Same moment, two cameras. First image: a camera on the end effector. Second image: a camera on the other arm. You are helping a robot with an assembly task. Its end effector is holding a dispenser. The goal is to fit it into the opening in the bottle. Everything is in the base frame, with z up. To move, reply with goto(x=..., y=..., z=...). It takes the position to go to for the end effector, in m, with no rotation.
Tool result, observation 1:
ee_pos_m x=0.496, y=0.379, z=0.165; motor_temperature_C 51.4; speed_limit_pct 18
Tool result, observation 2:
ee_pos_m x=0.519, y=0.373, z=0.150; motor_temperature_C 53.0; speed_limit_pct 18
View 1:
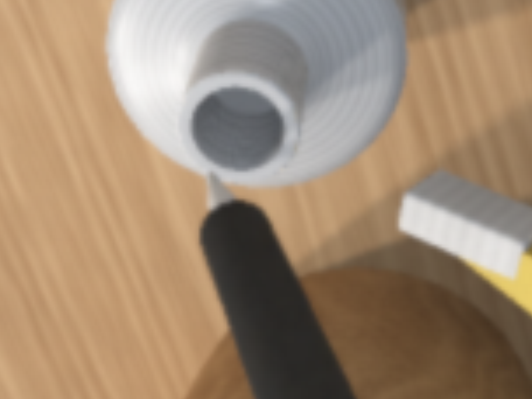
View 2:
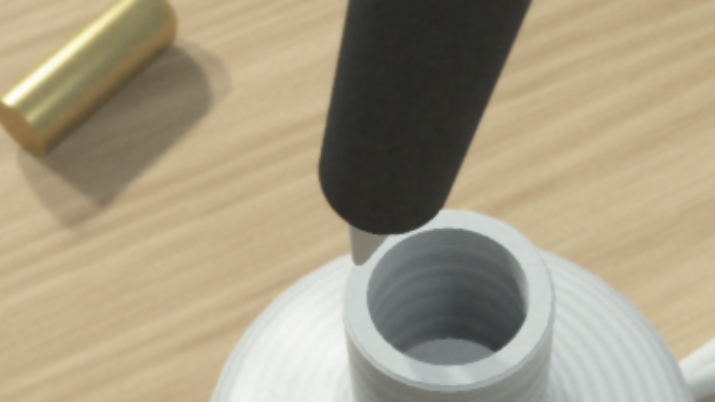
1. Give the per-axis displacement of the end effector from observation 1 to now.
x=0.023, y=-0.006, z=-0.015
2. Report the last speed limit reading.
18%
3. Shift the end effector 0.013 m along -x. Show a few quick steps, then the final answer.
Now at x=0.519, y=0.373, z=0.150
Move by x=-0.013, y=0.000, z=0.000
x: 0.519 - 0.013 = 0.506
y: 0.373 + 0.000 = 0.373
z: 0.150 + 0.000 = 0.150
=> goto(x=0.506, y=0.373, z=0.150)
